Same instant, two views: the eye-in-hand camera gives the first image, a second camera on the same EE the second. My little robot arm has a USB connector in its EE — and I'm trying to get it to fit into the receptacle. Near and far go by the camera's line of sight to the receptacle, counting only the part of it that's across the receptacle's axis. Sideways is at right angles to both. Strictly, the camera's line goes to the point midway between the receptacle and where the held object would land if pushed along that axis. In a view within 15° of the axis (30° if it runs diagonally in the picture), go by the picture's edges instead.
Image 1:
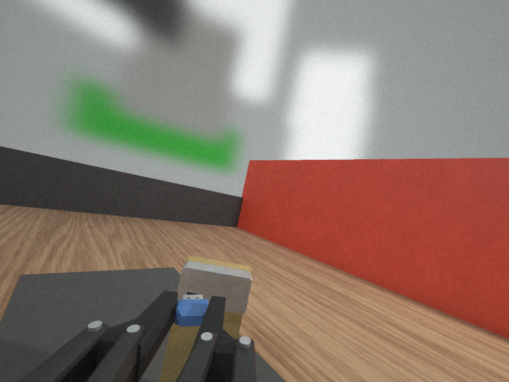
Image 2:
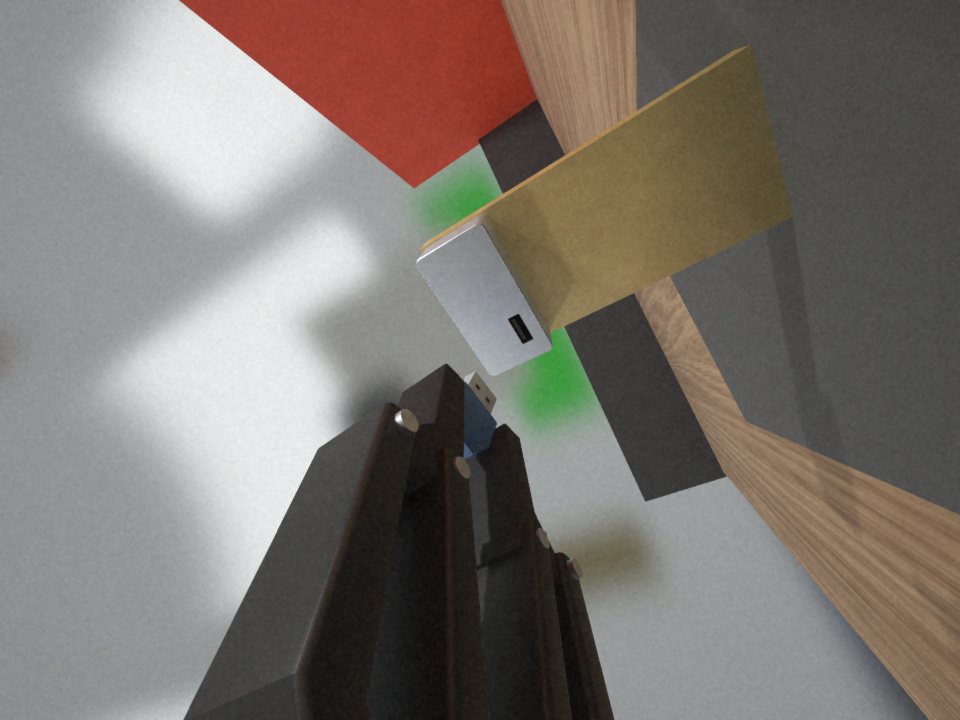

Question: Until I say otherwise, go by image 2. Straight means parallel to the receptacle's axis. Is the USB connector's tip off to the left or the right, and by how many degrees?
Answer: The right, 9°

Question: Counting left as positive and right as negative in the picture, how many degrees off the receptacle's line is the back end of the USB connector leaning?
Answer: 9°

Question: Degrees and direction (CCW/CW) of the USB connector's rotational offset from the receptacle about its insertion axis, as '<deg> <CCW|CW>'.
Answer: 6 CCW

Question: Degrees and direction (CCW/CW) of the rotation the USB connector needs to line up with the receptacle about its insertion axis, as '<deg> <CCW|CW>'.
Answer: 6 CW

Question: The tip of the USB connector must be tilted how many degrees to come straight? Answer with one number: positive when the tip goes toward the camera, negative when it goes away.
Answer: +3°

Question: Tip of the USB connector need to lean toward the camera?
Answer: Yes

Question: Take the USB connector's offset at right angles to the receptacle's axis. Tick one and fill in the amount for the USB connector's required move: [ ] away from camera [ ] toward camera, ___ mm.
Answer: Toward camera, 6.7 mm
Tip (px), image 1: [192, 298]
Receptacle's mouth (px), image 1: [194, 296]
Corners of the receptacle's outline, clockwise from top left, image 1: [187, 292], [203, 294], [201, 301], [185, 298]
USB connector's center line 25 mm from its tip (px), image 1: [192, 316]
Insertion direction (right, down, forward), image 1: [-0.11, 0.02, 0.99]
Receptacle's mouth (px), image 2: [520, 329]
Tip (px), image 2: [481, 387]
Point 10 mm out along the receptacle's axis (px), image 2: [520, 341]
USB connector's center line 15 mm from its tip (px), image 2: [469, 412]
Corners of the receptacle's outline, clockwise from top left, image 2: [507, 319], [518, 313], [533, 339], [522, 344]
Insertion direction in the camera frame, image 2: [0.08, -0.50, 0.86]
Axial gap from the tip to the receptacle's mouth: 31.9 mm
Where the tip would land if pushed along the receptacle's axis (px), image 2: [487, 342]
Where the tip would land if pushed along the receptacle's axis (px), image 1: [200, 278]

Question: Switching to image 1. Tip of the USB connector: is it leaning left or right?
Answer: Left.

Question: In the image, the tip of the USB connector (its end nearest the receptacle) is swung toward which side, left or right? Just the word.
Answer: left
